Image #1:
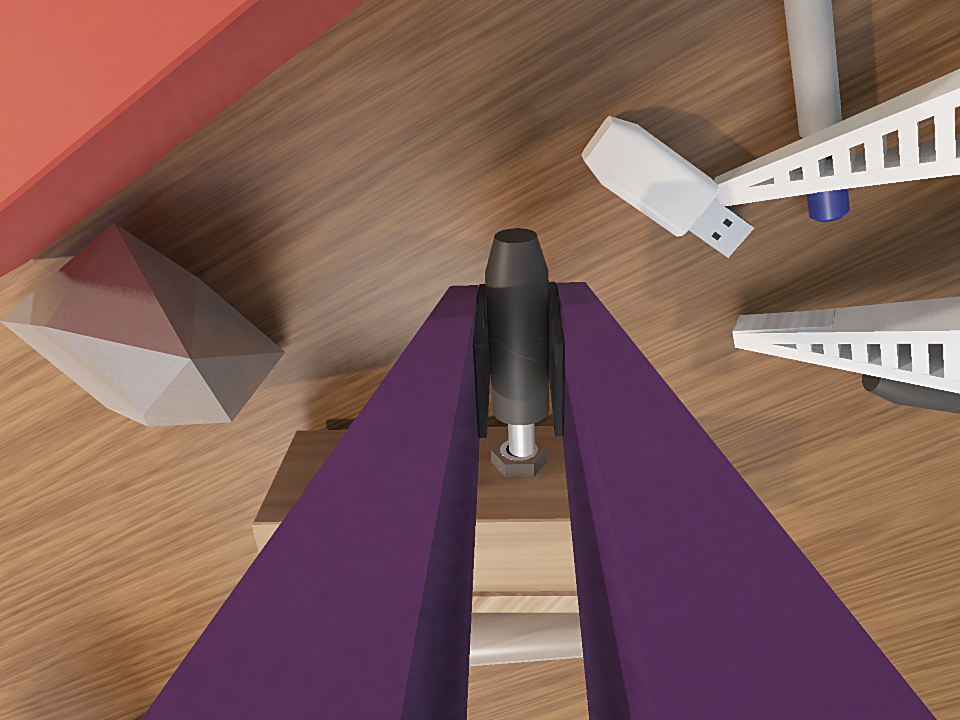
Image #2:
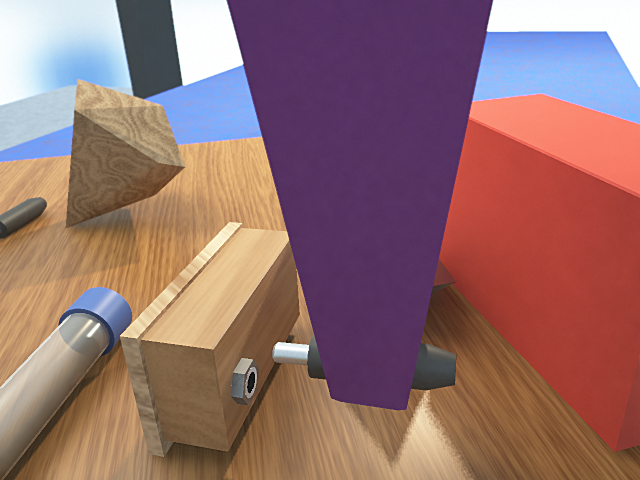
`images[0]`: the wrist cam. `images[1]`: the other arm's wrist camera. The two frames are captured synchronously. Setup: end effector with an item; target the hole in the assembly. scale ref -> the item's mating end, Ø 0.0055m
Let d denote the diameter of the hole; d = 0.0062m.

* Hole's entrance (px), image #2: (251, 382)
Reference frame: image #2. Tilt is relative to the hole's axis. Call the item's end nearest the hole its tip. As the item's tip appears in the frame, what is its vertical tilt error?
Tip tilted down
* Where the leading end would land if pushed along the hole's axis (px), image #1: (522, 483)
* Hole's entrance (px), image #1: (518, 449)
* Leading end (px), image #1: (522, 451)
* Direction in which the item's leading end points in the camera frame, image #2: [-0.96, -0.04, 0.26]
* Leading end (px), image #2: (274, 351)
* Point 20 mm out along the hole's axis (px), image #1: (517, 375)
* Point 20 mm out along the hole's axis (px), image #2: (317, 392)
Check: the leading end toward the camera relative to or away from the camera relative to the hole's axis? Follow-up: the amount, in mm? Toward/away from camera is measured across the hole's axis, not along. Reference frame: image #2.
Toward, 8.9 mm
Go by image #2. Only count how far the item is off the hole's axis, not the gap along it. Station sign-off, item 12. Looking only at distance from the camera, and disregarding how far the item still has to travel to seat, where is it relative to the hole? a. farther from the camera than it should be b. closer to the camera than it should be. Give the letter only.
b
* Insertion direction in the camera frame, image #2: [-0.97, -0.07, 0.25]
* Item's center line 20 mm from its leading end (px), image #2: (346, 358)
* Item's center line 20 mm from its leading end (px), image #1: (519, 371)
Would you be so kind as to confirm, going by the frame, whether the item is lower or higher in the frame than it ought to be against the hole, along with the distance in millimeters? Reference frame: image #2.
Higher, 9.2 mm
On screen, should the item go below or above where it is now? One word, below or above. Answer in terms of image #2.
below
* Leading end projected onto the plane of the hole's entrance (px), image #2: (245, 348)
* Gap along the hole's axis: 8.5 mm
